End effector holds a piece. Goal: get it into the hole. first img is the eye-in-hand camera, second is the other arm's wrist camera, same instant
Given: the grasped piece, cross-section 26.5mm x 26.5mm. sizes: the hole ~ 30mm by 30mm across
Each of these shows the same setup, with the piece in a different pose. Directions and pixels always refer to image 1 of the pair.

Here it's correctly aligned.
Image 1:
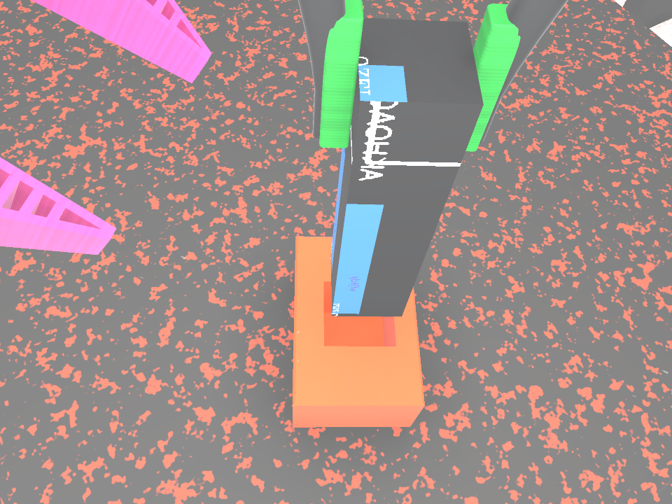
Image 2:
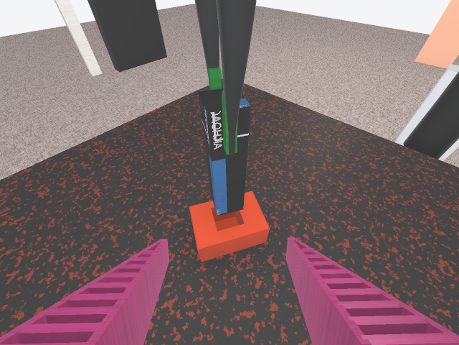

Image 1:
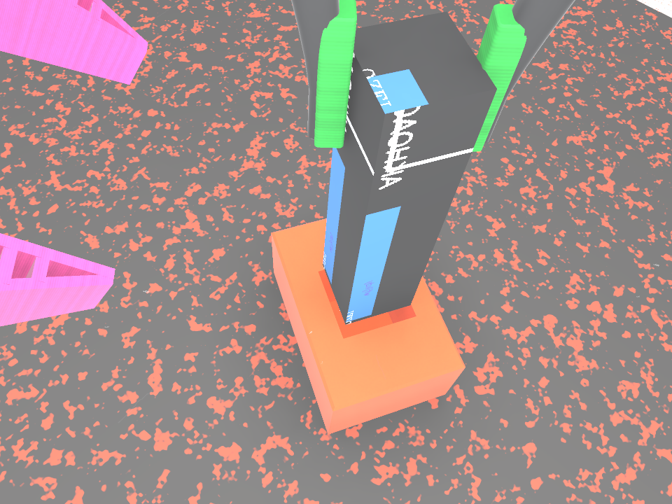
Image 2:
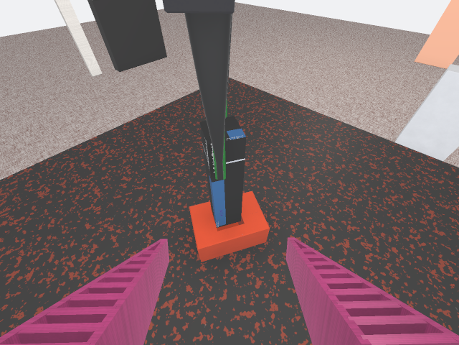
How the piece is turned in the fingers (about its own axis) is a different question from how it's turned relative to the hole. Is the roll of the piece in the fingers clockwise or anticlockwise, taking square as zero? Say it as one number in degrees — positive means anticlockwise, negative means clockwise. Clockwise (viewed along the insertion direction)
18.3
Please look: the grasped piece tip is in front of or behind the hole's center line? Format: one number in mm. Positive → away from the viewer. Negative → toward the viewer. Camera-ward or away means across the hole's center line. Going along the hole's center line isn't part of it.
1.5
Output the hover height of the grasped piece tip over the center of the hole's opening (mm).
4.1 mm

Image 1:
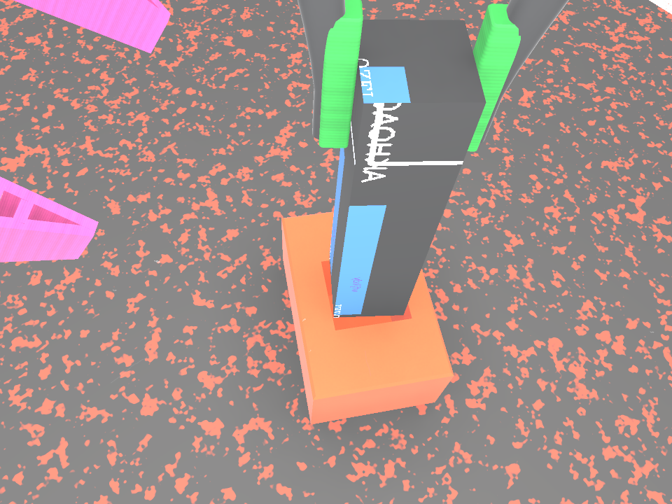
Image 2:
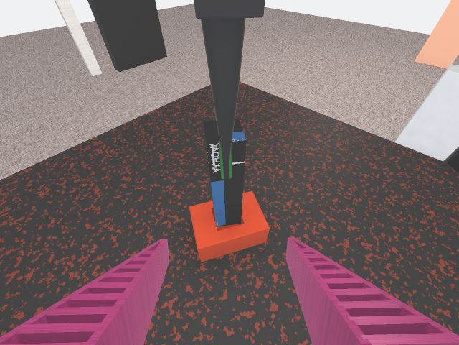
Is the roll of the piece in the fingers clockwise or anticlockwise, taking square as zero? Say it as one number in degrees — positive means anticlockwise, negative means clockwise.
2.8
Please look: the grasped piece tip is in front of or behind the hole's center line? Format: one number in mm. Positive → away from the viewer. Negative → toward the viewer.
0.4
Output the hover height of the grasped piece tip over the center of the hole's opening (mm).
2.9 mm

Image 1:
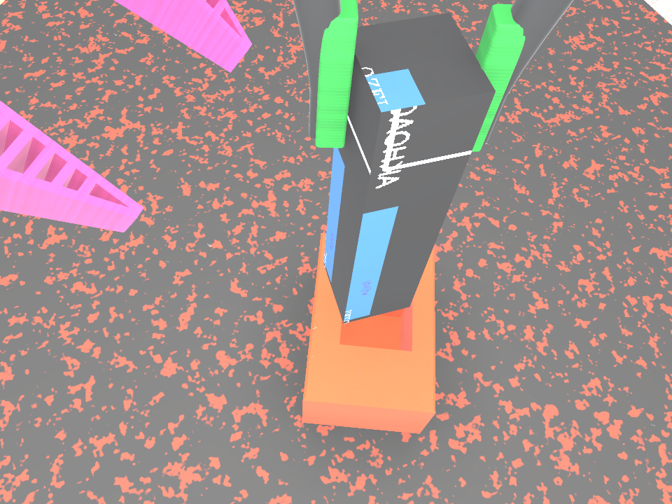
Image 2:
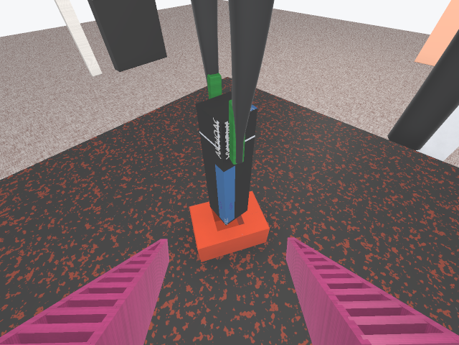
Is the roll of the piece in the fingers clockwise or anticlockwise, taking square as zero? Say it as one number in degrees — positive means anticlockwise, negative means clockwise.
15.7
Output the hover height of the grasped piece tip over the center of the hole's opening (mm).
25.5 mm
